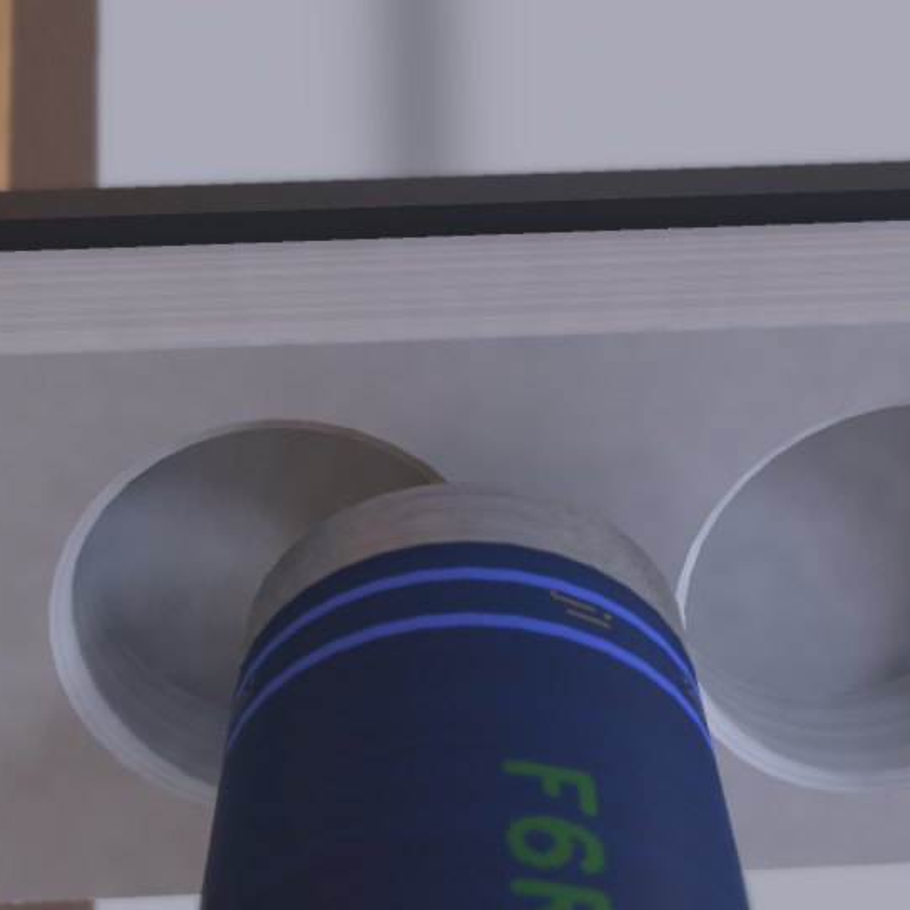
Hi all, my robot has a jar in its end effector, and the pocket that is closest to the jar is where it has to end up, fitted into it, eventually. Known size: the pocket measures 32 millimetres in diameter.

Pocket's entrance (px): [282, 632]
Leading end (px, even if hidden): [462, 643]
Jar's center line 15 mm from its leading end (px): [467, 804]
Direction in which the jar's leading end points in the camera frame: [0.03, -0.55, 0.84]
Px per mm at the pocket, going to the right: 13.5
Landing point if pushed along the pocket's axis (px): [456, 612]
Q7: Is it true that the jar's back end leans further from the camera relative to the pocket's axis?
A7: Yes
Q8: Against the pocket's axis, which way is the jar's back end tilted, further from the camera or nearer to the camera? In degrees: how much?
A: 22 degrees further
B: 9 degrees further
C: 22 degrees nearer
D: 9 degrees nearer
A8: B
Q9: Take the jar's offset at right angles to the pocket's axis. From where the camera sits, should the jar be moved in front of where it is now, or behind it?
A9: behind
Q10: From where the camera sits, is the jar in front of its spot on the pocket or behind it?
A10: in front
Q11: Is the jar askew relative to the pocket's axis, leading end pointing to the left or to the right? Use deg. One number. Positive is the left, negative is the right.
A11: -4
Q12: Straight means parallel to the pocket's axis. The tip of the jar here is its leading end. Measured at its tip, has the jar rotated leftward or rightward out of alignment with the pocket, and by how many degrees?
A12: Rightward, 4°
